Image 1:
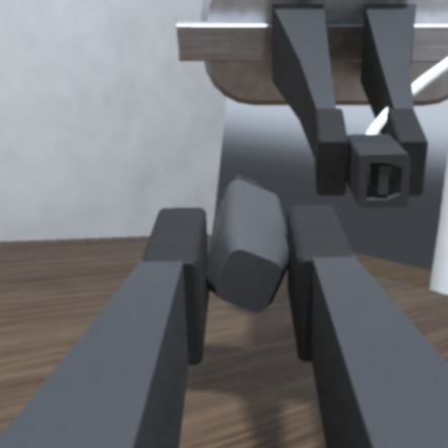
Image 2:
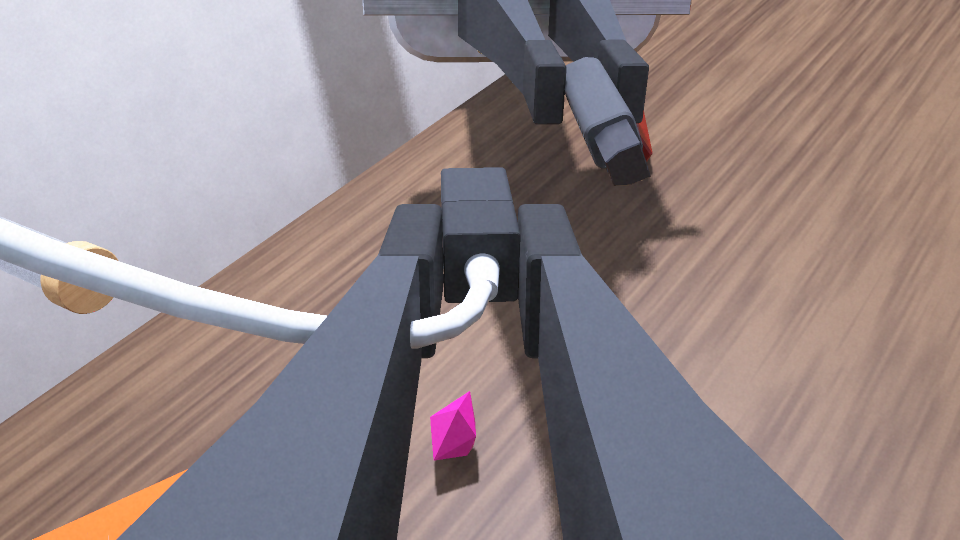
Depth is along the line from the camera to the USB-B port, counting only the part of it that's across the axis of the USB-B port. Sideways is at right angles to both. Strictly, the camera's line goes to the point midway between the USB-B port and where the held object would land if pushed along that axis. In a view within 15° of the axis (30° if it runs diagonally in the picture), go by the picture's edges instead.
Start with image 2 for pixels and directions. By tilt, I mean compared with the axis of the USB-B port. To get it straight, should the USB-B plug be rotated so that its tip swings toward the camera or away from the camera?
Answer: Toward the camera
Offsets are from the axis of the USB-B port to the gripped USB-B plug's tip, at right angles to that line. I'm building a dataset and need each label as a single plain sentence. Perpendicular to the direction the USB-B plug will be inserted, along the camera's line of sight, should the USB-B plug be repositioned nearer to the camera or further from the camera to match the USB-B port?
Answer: It should be repositioned nearer to the camera.
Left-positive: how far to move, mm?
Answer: 28.4 mm
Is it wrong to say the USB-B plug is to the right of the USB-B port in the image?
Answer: No
